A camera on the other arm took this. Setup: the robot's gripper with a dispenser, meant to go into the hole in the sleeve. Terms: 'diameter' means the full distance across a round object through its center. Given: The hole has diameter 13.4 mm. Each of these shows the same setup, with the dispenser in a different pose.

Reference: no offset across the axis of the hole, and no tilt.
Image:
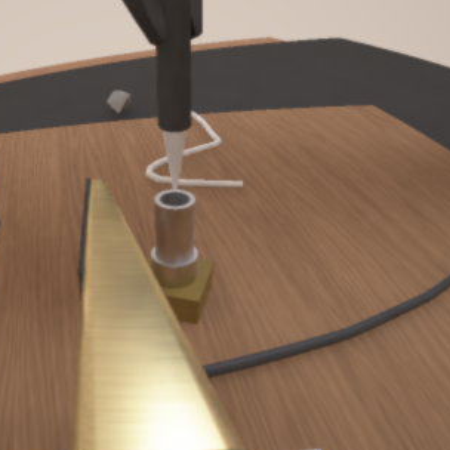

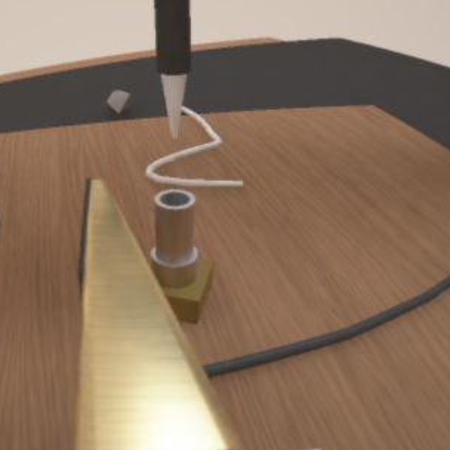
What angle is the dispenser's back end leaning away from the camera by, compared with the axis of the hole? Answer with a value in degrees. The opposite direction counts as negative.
0.0
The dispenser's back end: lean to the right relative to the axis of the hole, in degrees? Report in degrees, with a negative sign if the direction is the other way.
0.0
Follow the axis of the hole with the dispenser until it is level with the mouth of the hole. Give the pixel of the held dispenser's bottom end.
(174, 197)
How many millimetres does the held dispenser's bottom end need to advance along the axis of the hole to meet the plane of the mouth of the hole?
28.4 mm

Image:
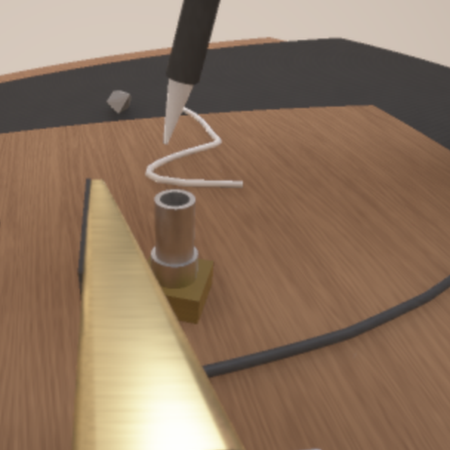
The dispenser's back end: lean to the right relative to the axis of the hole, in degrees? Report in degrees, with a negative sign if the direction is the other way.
14.4
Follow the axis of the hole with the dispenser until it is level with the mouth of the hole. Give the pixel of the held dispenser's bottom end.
(166, 197)
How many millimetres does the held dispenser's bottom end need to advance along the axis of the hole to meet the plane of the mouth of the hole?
26.1 mm

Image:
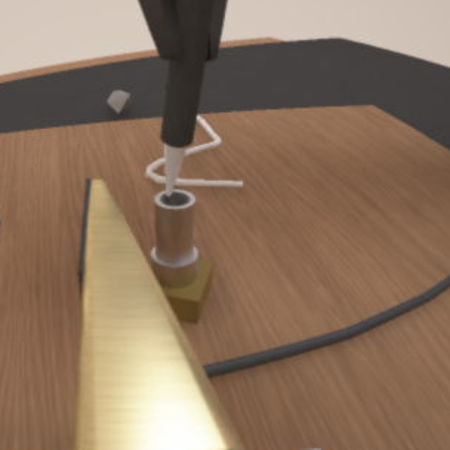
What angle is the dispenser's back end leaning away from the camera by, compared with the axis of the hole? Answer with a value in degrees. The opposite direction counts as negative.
-8.4
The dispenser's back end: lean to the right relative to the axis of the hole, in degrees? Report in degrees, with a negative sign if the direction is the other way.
7.2
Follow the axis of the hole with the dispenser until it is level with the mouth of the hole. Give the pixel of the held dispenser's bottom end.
(168, 195)
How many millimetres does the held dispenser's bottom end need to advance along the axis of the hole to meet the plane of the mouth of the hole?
0.3 mm

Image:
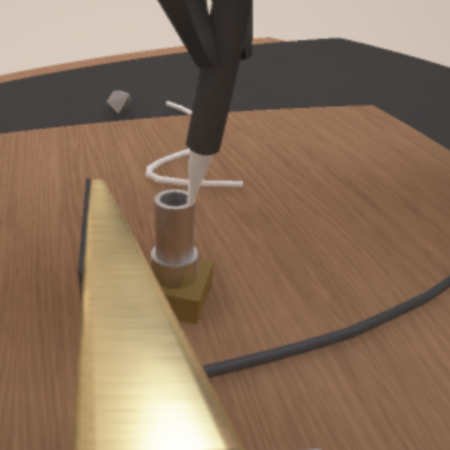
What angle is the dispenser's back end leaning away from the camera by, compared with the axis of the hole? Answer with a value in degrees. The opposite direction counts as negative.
-6.0
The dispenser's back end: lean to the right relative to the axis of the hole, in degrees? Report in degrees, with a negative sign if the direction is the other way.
9.6
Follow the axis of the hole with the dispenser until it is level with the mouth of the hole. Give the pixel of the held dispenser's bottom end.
(189, 207)
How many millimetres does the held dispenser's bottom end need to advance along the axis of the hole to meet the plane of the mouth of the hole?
1.1 mm

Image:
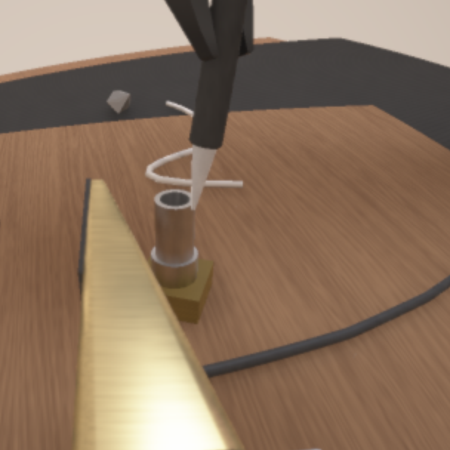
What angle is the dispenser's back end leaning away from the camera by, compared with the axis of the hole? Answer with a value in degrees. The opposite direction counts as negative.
8.8
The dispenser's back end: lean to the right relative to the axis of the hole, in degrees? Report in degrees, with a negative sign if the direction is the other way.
9.3
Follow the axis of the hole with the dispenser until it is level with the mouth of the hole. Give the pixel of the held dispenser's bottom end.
(192, 209)
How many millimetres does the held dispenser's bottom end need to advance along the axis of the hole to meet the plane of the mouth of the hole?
0.4 mm

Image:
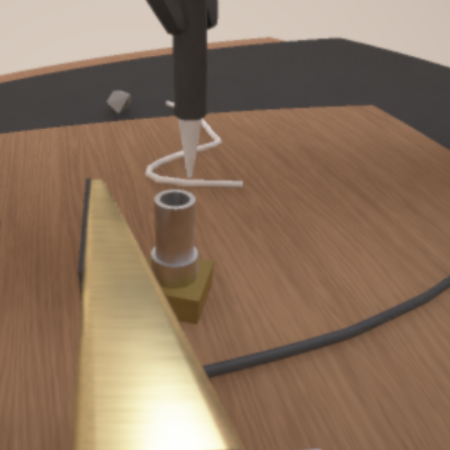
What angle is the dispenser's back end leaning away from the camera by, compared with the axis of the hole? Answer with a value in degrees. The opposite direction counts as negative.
0.0
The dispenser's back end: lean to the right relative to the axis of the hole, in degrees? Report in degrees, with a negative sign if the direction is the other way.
0.0
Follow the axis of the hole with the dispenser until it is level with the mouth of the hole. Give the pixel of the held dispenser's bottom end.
(189, 193)
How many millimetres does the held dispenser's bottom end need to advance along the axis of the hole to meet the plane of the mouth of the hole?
8.4 mm

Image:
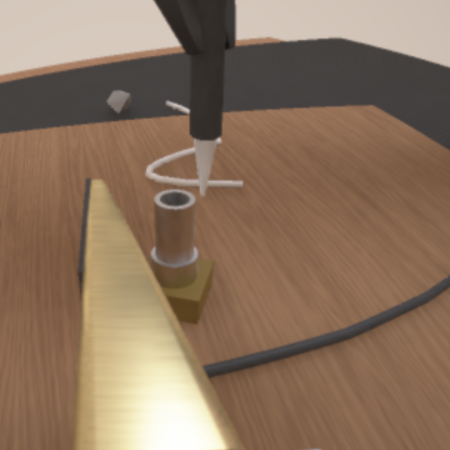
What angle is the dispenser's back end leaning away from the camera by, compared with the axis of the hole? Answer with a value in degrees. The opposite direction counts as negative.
1.1
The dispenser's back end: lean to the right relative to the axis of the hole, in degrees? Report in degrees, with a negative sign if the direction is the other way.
1.0
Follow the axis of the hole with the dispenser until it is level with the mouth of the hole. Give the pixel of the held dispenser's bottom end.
(202, 195)
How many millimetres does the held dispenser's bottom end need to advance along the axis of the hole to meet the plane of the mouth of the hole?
0.2 mm
